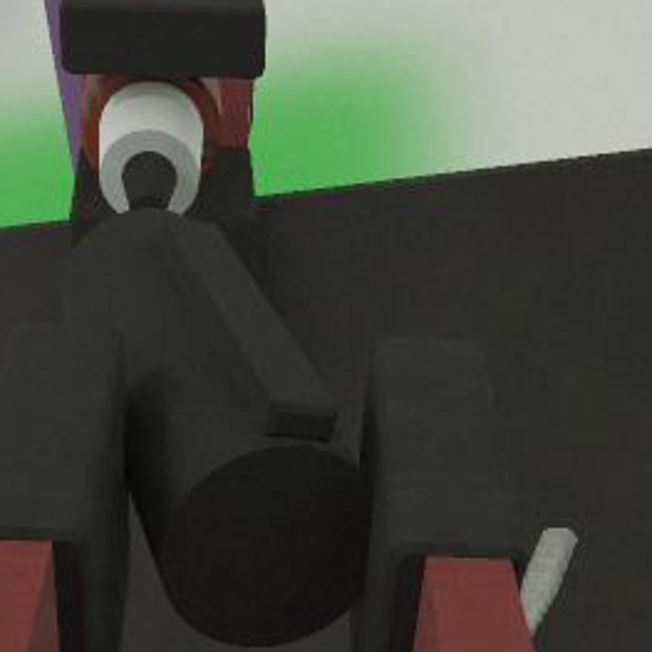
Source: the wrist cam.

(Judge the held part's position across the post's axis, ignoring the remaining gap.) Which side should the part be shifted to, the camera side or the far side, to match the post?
The far side, 3 mm.
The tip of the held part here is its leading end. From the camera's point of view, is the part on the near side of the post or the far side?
The near side.
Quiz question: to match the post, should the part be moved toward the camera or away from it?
Away from it
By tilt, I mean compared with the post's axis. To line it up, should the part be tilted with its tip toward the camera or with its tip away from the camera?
Tilt it 6° with its tip toward the camera.
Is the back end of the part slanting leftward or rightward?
It slants rightward.
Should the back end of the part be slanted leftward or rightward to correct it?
It should be slanted leftward.
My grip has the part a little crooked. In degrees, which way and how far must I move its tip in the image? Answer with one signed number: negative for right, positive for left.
-11°
